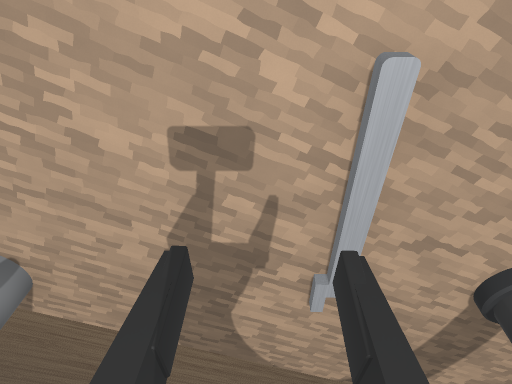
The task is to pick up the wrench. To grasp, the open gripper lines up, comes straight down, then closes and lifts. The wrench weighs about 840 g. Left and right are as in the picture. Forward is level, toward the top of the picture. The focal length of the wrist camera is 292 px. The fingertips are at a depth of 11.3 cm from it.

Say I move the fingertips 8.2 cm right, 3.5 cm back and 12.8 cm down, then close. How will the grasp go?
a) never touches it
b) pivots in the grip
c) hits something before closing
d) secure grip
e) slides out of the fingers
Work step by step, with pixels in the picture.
Open fingertips: [332, 166] and [403, 167]
Their height above the table: 0.6 cm
Way in: clear.
The fingers overlap it by 0.8 cm from their tips.
Width at the pads: 2.3 cm
Once gripped, the pads press on it head-on.
Weight: about 840 g
Center of mass: [351, 231], 7.2 cm horizontally from the middle of where it's gripped
That's more twist than the pads can resist.
Answer: b

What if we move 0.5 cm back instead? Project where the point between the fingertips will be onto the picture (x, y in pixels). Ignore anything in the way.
[262, 273]

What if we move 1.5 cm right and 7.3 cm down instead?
[291, 164]
